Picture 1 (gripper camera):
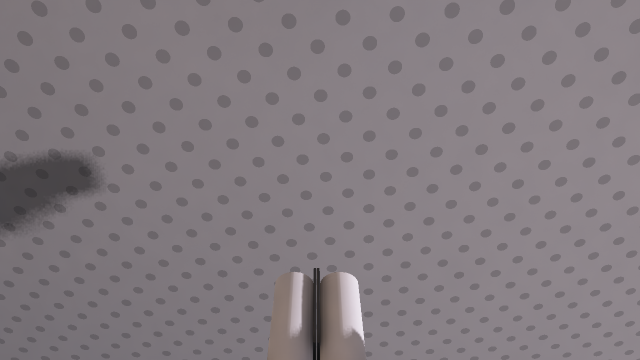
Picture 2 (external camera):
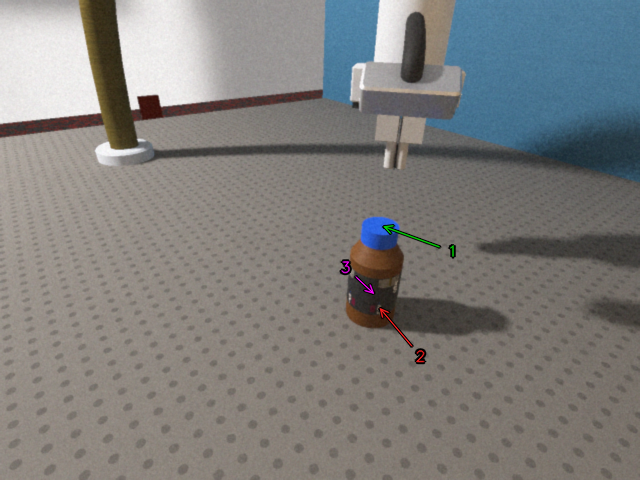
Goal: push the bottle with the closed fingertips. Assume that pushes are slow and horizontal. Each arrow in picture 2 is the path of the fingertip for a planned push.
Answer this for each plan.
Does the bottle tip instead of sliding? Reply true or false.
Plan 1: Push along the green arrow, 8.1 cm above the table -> true
